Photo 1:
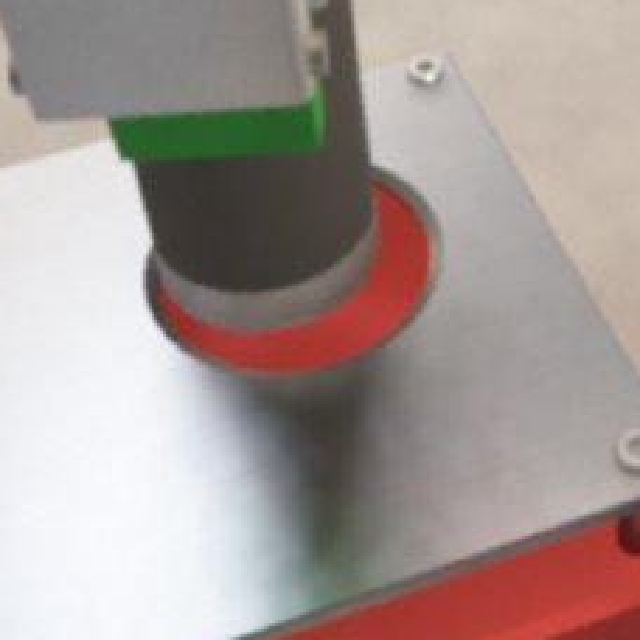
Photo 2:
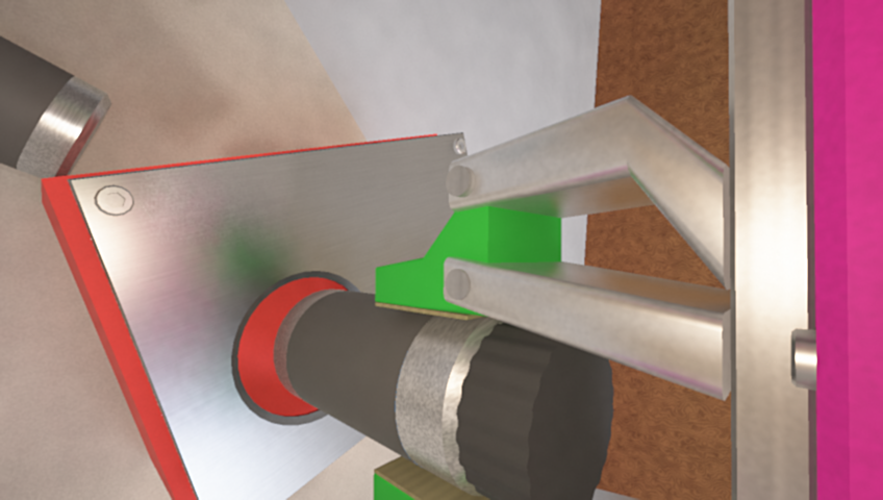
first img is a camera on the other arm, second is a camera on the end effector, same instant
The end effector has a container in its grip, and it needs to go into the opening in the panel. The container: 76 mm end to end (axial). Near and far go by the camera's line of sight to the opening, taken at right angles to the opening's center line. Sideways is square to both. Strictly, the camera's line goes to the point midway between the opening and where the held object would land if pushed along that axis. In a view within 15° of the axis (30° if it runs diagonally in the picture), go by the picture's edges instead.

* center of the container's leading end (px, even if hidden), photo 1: (271, 255)
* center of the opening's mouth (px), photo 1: (293, 256)
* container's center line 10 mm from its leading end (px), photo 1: (262, 205)
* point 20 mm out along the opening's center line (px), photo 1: (275, 154)
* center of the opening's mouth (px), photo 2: (313, 346)
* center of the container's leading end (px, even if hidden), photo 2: (324, 342)
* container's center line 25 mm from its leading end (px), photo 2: (376, 359)
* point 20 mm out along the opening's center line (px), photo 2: (352, 359)
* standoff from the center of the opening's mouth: 1.2 mm
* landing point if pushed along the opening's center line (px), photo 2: (322, 342)
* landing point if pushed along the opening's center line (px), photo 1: (272, 261)

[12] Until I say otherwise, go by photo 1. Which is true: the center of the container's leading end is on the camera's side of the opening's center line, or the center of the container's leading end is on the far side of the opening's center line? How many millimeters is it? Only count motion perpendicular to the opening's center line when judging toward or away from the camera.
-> 0.2 mm to the camera's side
